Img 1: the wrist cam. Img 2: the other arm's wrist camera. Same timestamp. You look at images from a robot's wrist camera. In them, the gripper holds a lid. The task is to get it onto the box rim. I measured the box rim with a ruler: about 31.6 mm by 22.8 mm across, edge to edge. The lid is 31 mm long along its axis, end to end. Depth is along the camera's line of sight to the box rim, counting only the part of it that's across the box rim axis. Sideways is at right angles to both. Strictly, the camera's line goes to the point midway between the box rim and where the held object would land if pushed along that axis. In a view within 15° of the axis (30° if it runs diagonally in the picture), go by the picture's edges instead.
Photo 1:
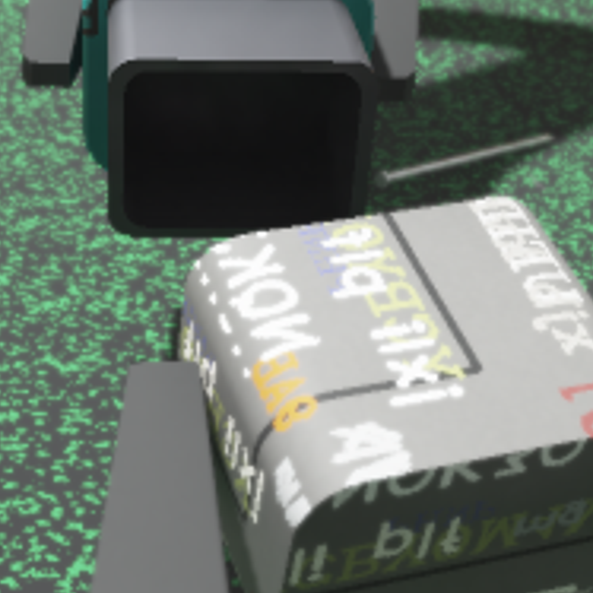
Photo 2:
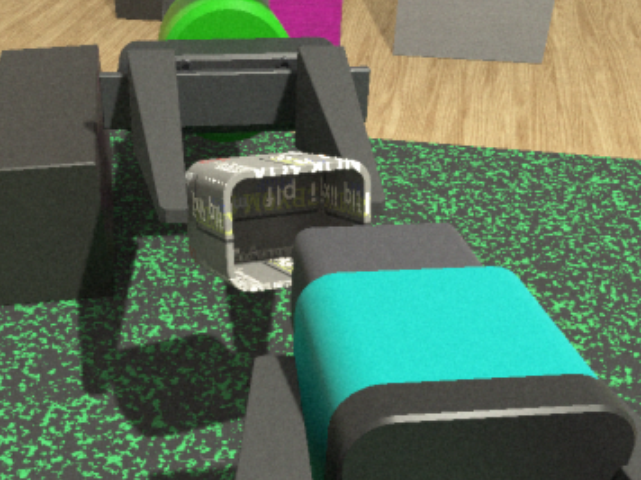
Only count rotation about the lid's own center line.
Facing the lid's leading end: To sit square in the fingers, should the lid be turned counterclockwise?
no

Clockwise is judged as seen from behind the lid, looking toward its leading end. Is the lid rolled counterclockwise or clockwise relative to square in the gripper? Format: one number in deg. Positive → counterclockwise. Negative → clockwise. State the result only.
-2.0

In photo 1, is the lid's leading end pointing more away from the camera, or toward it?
away

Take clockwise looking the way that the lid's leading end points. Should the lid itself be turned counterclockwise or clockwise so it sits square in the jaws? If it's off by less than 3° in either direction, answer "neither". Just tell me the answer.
neither

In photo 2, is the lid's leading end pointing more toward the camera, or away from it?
toward
